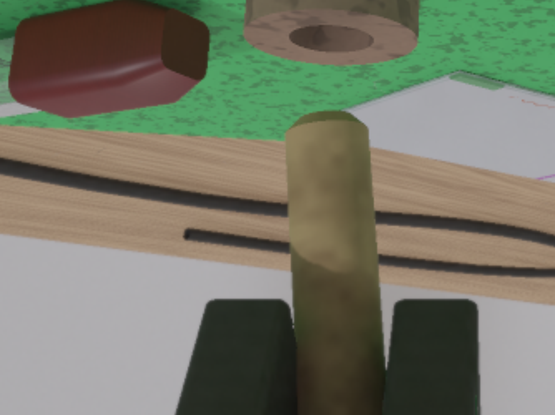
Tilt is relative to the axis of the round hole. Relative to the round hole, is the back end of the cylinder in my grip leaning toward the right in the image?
Yes

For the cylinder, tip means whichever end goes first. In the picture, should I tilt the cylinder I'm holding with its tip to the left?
No

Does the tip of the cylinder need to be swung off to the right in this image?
Yes.
